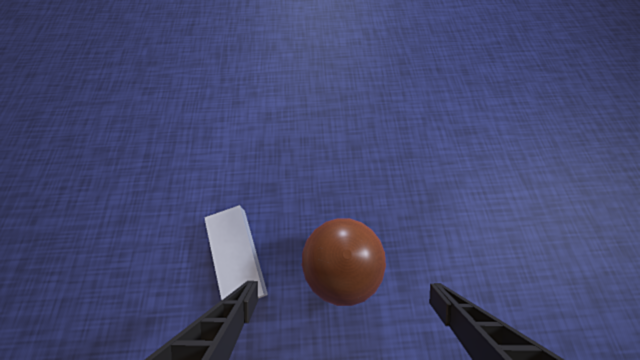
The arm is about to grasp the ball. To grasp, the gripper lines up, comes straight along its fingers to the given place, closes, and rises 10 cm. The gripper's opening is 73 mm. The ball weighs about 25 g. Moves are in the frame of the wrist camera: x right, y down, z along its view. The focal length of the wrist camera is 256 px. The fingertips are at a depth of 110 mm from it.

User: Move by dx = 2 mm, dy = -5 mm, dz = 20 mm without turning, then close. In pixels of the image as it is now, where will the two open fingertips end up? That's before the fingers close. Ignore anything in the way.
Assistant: [271, 262] and [415, 264]

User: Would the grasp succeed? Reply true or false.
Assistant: true

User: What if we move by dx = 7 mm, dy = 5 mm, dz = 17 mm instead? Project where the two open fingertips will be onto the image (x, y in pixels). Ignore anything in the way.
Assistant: [281, 284] and [428, 286]

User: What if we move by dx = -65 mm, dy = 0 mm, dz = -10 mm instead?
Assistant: [86, 301] and [273, 304]
